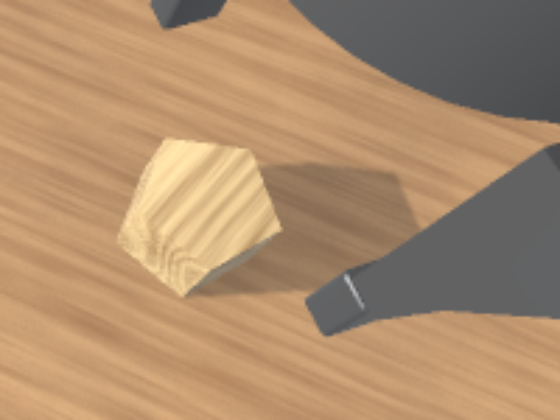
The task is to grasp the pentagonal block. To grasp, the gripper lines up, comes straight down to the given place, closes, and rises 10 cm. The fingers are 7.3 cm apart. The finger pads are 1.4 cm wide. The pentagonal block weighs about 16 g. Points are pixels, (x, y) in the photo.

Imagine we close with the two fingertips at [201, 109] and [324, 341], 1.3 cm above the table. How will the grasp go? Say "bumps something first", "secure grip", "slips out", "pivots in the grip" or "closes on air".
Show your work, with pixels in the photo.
Way in: clear.
The fingers overlap it by 1.5 cm from their tips.
Width at the pads: 2.7 cm
Once gripped, the pads press on it about 20° from head-on.
Weight: about 16 g
Center of mass: [194, 215], 1.5 cm horizontally from the middle of where it's gripped
The pads can hold that.
Answer: secure grip
